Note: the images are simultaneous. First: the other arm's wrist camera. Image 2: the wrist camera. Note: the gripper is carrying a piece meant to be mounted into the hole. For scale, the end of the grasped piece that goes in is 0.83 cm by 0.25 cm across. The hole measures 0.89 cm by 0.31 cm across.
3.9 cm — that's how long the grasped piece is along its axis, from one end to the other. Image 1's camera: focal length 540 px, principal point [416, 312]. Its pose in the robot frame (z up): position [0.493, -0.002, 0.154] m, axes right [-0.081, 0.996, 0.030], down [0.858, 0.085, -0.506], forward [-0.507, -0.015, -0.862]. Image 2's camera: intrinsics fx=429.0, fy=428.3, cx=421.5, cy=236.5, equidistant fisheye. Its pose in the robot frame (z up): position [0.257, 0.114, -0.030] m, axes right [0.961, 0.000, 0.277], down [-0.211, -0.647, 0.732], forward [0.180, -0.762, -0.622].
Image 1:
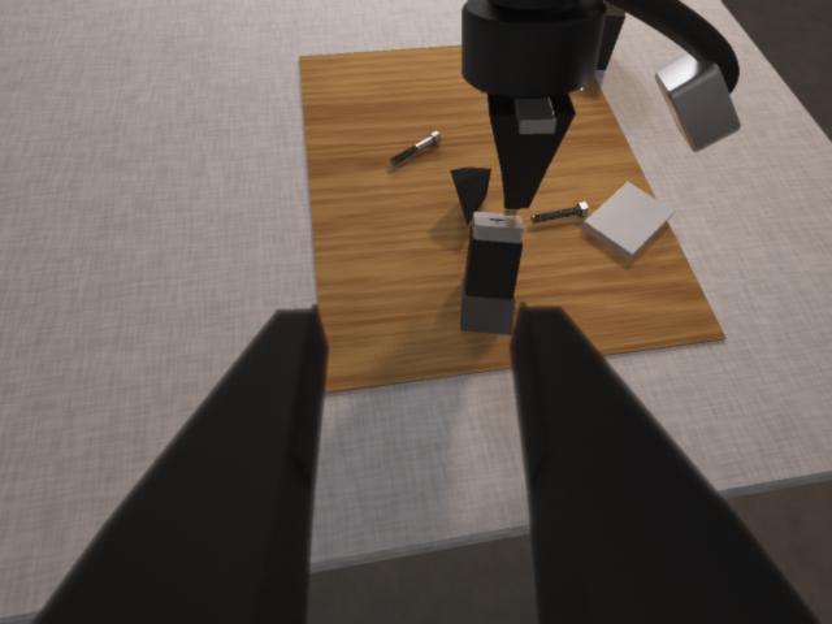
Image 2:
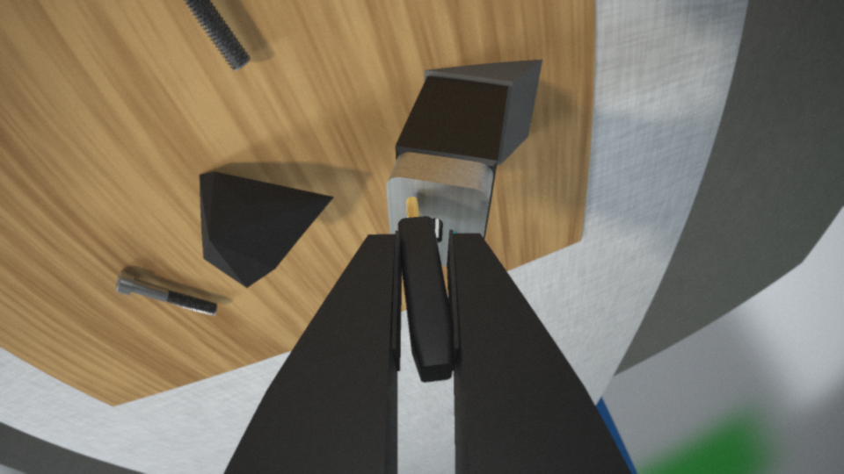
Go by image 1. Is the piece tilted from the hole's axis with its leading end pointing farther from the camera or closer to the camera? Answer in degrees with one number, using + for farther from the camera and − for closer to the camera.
+19
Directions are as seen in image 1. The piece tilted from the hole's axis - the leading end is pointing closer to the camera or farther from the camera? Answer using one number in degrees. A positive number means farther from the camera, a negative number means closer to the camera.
+19
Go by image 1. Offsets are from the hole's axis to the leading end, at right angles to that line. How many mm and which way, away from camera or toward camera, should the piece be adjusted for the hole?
6.4 mm toward the camera.
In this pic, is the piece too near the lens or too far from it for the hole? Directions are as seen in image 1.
Too far
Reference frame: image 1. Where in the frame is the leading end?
[510, 214]
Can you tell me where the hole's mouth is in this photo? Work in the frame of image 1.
[496, 219]
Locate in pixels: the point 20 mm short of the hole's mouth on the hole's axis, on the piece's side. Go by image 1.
[501, 187]
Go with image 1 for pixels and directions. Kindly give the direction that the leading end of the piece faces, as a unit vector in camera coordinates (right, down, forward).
[-0.05, 0.64, 0.77]
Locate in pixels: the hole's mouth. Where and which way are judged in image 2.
[436, 230]
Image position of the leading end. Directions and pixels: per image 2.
[412, 209]
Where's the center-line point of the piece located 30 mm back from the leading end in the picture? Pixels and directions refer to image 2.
[429, 326]
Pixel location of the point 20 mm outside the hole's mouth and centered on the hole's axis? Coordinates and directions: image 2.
[417, 299]
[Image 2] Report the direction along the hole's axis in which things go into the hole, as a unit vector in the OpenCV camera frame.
[0.22, -0.74, 0.63]
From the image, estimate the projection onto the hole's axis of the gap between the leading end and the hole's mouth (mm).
1.9 mm
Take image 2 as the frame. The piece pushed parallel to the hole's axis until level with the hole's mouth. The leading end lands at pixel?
[414, 203]
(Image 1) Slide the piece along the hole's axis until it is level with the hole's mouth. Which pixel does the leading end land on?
[509, 217]
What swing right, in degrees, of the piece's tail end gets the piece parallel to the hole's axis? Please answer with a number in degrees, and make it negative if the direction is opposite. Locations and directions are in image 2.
-19
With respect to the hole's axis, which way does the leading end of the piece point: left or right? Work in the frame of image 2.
Left
